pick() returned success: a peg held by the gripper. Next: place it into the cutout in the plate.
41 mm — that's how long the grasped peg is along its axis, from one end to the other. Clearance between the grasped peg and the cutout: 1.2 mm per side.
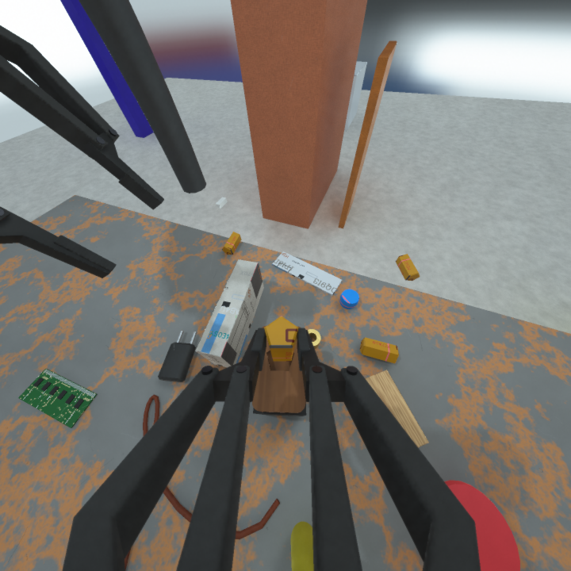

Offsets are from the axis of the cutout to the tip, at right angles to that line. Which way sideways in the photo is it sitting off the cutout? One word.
right

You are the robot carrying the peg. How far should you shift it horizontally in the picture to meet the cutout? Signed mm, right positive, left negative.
-2.6 mm

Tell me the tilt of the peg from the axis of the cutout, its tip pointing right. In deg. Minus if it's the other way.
-2
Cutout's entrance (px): x=280, y=357
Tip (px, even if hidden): x=282, y=349
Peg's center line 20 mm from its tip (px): x=281, y=341
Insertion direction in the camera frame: [0.04, 0.56, 0.83]
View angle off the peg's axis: 14°
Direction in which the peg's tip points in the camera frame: [0.01, 0.53, 0.85]

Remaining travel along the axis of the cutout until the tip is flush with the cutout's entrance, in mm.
Hard to tell when looking along the axis: roughly 5 to 25 mm. A look from the side would help.
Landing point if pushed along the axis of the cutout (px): x=283, y=355
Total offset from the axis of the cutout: 3.2 mm
